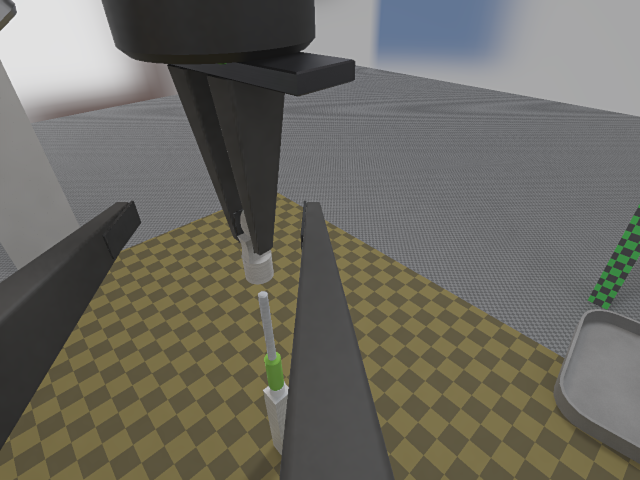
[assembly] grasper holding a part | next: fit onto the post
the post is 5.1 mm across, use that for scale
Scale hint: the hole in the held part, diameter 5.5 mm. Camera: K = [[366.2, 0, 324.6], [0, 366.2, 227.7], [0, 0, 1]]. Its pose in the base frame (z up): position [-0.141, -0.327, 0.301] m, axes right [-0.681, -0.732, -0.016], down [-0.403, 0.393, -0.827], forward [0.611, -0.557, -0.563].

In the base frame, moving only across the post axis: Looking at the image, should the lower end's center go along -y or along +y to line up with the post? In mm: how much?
+y, 0.1 mm
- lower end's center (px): (259, 275)
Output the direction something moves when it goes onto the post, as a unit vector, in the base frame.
[0.00, 0.00, -1.00]
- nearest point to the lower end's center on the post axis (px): (259, 275)
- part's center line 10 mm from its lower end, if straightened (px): (257, 259)
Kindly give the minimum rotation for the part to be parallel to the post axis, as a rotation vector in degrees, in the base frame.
[0, 0, 0]
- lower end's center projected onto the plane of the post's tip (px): (262, 293)
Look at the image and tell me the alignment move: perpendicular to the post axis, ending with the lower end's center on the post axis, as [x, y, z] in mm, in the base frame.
[0.1, 0.1, 0.0]
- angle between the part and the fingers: 0°
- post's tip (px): (262, 293)
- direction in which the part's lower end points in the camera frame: [0.02, 0.83, 0.56]
